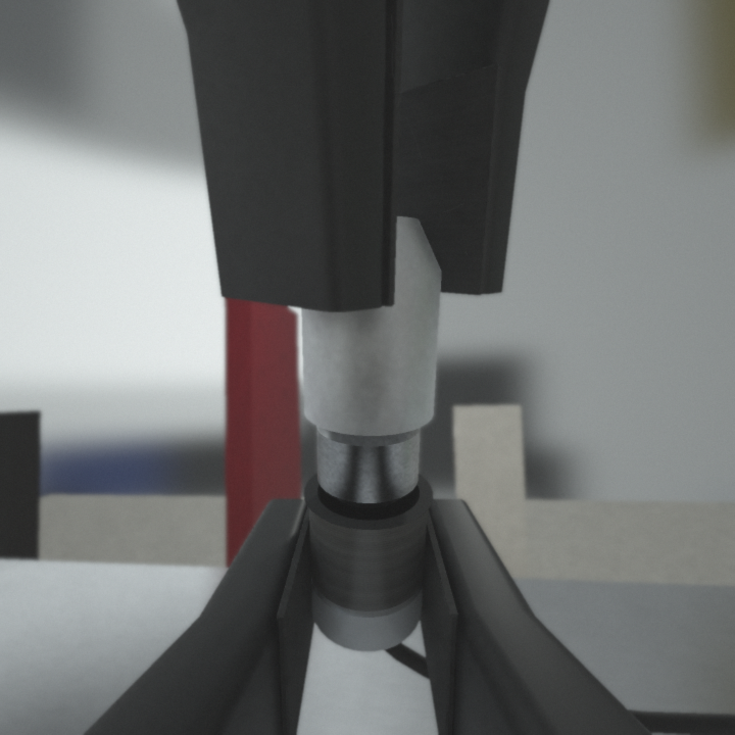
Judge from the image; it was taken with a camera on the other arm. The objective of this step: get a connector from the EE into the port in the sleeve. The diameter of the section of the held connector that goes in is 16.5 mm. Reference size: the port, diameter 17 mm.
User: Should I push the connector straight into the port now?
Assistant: Yes. It's lined up and straight, so guide it straight in.
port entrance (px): (368, 489)
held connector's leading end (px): (367, 488)
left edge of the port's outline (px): (317, 488)
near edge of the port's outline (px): (368, 520)
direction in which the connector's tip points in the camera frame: [-0.01, 0.97, 0.26]
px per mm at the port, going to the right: 6.0
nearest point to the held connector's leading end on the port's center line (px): (368, 489)
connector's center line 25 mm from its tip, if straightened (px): (369, 341)
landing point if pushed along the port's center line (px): (367, 489)
